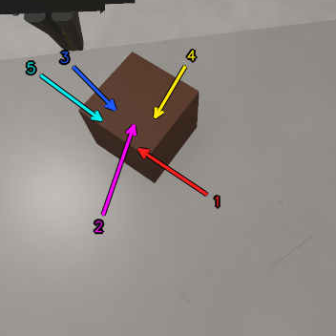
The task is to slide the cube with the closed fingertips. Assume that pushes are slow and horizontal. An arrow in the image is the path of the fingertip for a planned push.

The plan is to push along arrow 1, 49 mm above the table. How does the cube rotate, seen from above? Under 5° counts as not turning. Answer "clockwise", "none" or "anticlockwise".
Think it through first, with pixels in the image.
The push goes from (206, 194) to (139, 149).
In the image, it goes mostly left.
The center of mass is at (143, 119). Projected to the push's height, it's at (141, 107).
The push's line passes below the center of mass.
Pushing left, below the center of mass, turns it clockwise.
Answer: clockwise
